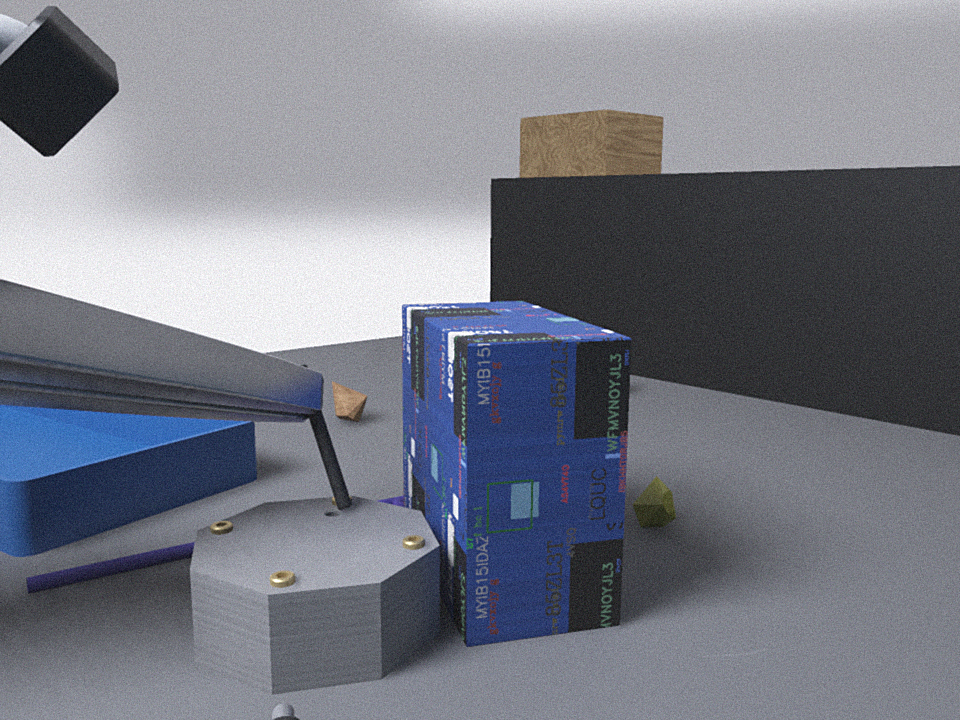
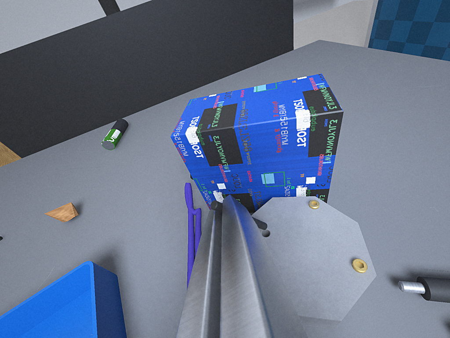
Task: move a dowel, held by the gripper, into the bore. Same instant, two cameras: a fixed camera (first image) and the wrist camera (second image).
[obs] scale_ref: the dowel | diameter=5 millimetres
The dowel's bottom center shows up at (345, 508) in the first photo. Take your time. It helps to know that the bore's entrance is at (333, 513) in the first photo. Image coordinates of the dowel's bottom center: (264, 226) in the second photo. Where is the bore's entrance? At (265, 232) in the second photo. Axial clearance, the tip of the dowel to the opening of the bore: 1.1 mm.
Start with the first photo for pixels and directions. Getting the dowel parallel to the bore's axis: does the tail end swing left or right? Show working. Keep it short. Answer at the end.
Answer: Bottom at (345, 508)
30 mm back along its center line: (318, 425)
If it were straight, that would be at (343, 422)
The difference has a component of 25.1 px left
At about 3.0 px/mm, that's 25.1 / 3.0 = 8.4 mm
Its tail end leans asin(8.4 / 30) = 16° that way, so its bottom points right
Final answer: right

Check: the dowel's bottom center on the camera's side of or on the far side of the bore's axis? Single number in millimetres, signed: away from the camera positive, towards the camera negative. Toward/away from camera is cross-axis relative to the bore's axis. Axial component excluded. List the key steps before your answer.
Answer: The first photo: bottom at (345, 508), bore at (333, 513)
The second photo: bottom at (264, 226), bore at (265, 232)
Let g be the gap along the axis, d the offset away from the first photo's camera, and s the offset to the right in the first photo
s ≈ 4.0 mm
In the first photo it looks 1.4 mm out along the axis: 0.94 g + 0.35 d = 1.4
In the second photo it looks 0.1 mm across the axis (right is positive): -0.96 d + 0.29 s = 0.1
Solving: g = 1.1 mm, d = 1.1 mm
Final answer: +1.1

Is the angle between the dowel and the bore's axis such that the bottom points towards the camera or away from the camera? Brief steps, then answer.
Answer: If it were straight, the dowel would be seen about 70° from end-on
It's seen about 93° from end-on
Its tail end leans 93 - 70 = 23° away from the camera, so its bottom points towards the camera
Final answer: towards
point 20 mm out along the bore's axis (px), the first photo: (332, 456)
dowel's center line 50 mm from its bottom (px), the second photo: (215, 205)
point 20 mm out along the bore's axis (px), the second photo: (262, 217)
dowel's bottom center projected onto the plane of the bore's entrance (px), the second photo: (264, 227)
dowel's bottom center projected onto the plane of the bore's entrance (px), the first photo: (345, 511)
